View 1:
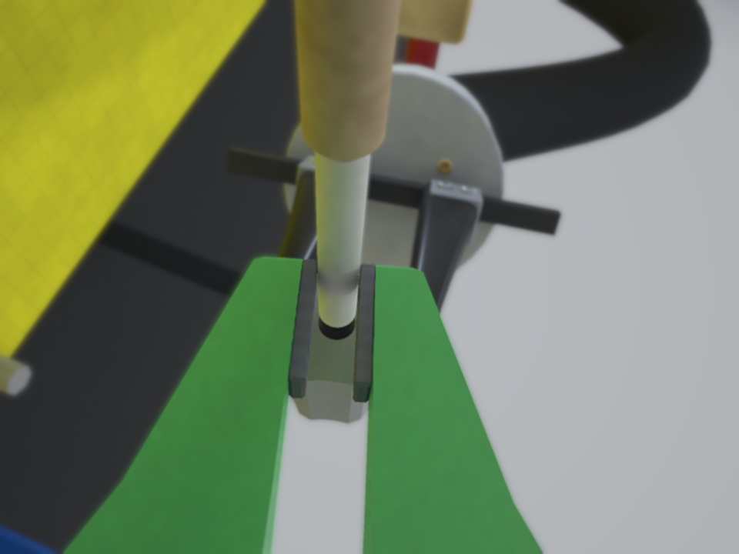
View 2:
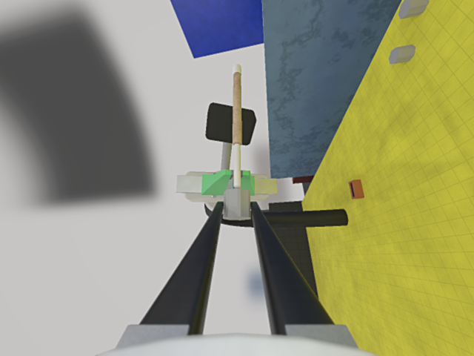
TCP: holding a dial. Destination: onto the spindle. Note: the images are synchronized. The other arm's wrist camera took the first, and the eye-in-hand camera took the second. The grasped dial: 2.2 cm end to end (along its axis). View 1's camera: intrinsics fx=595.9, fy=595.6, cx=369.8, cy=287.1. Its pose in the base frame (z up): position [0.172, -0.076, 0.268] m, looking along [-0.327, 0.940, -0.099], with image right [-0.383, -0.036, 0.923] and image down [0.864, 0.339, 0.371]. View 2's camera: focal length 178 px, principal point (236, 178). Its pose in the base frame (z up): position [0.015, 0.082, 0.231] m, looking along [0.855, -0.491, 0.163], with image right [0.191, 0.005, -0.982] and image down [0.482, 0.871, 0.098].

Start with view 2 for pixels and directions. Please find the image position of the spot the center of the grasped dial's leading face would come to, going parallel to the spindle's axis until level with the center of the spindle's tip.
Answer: (237, 187)
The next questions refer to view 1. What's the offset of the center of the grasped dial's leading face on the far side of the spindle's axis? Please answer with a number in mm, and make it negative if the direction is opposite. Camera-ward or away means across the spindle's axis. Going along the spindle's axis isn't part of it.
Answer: 0
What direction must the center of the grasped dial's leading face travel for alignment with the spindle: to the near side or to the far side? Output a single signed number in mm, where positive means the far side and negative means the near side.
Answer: 0
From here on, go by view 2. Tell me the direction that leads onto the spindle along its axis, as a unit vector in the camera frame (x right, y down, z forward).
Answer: [0.00, -0.94, 0.34]
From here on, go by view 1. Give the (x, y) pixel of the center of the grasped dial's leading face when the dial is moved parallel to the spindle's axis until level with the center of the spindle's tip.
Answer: (337, 313)
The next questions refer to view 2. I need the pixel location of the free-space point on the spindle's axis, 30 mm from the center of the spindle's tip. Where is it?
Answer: (237, 225)
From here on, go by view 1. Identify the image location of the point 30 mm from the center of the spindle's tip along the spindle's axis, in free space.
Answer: (334, 379)
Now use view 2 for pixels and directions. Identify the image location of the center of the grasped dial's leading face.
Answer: (237, 191)
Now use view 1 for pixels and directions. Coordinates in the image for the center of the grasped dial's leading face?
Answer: (336, 322)
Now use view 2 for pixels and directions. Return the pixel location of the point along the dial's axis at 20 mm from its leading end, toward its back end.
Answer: (237, 216)
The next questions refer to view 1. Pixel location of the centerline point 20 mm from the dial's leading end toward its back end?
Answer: (335, 367)
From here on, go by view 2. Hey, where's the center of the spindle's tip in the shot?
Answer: (237, 187)
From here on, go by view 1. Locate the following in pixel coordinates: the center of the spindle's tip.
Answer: (337, 313)
